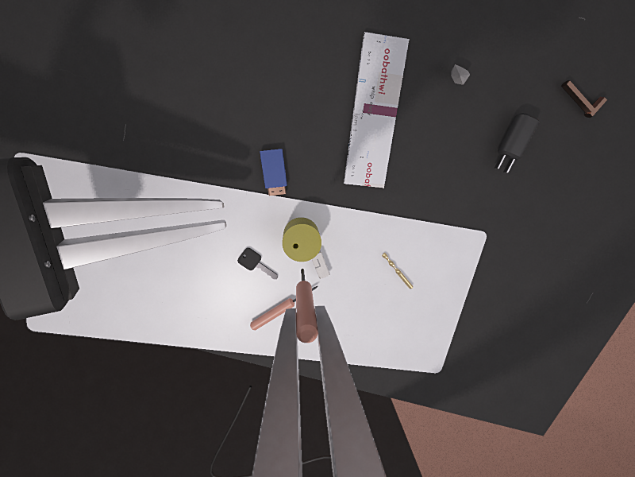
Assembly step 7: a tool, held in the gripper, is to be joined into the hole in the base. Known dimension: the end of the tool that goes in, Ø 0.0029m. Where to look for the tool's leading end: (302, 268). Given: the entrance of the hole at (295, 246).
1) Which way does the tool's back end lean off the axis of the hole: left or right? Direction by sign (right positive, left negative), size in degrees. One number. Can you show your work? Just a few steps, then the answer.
Tip at (302, 268)
50 mm back along its center line: (304, 294)
If it were straight, that would be at (304, 294)
The difference has a component of 0.0 px right
At about 1.39 px/mm, that's 0.0 / 1.39 = 0.0 mm
Its back end leans asin(0.0 / 50) = 0° that way
Final answer: 0

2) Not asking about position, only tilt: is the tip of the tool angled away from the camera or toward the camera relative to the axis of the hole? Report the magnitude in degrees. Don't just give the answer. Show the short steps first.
If it were straight, the tool would be seen about 22° from end-on
It's seen about 22° from end-on
Its back end leans 22 - 22 = 0°
Final answer: 0 degrees
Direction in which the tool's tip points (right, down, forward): [-0.07, -0.26, 0.96]

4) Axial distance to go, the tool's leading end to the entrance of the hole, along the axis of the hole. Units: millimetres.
Unclear at this size: probably 48 to 80 mm. A closer look would help.
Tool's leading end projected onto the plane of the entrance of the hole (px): (300, 248)
